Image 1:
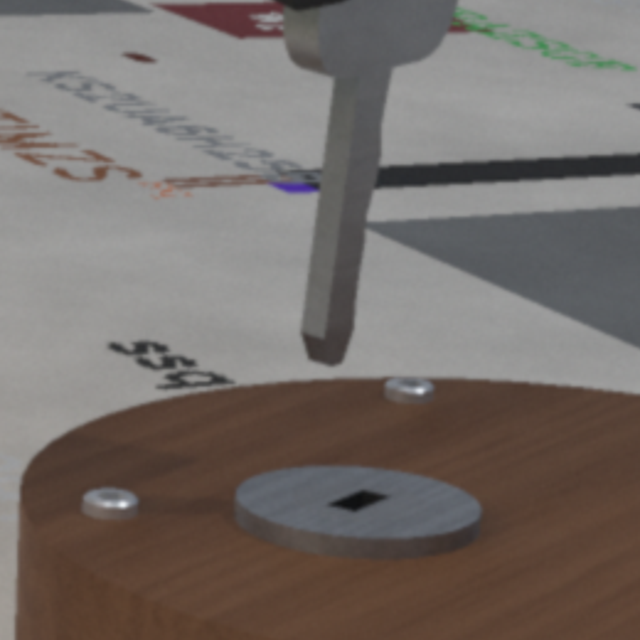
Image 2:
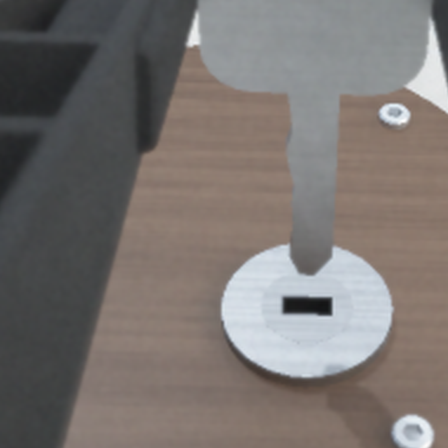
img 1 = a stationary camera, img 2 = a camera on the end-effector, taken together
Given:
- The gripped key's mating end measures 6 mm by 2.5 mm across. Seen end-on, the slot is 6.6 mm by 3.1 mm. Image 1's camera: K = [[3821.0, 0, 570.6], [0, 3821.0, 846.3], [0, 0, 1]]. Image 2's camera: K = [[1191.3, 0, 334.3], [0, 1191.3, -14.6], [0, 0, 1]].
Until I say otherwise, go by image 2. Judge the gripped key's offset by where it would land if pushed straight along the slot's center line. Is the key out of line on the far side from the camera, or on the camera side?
On the camera side, 4.5 mm.
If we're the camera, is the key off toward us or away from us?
toward us
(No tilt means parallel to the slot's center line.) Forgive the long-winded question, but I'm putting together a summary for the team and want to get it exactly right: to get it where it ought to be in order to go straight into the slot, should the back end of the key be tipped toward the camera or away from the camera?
Toward
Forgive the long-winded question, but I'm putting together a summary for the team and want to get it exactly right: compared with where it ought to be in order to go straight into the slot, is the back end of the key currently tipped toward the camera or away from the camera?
Away
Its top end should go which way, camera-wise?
Toward the camera.
